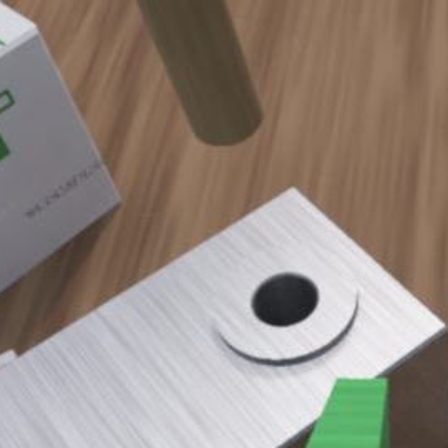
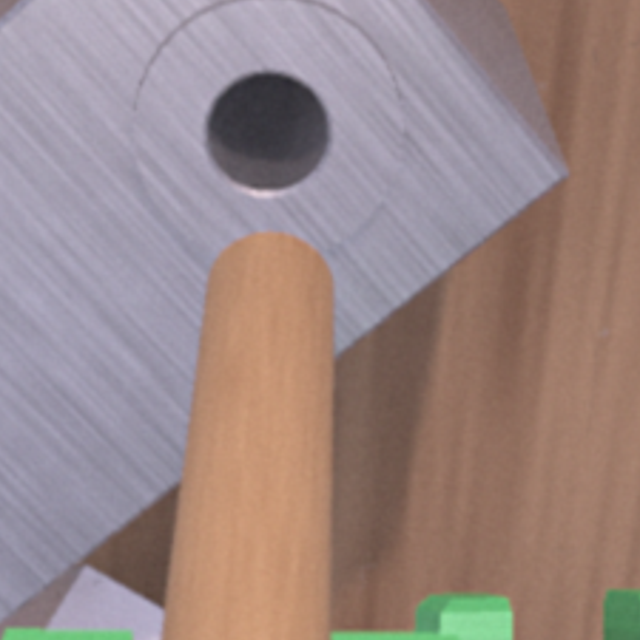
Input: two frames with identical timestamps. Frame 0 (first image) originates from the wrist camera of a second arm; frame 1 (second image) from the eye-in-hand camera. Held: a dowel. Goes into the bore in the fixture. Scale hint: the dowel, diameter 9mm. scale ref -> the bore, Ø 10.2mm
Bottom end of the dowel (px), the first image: [230, 126]
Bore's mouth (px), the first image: [285, 299]
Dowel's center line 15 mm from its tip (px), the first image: [190, 23]
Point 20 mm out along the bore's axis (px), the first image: [256, 209]
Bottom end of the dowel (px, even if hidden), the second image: [270, 284]
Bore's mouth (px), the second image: [268, 134]
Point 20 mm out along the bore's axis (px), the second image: [270, 215]
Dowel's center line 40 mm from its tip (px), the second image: [250, 577]
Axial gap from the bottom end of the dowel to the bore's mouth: 34.5 mm
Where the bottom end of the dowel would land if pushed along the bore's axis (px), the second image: [267, 134]
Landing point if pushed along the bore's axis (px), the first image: [284, 299]

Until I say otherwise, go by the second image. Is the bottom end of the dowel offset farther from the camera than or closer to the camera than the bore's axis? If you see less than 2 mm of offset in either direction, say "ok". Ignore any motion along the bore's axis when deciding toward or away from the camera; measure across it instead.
ok

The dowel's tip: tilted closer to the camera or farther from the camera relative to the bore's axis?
Closer

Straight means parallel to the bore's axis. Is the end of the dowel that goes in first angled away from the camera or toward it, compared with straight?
toward

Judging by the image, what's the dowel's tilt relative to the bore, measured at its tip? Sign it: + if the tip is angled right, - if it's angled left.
2°

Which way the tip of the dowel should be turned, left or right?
It should be turned to the left.
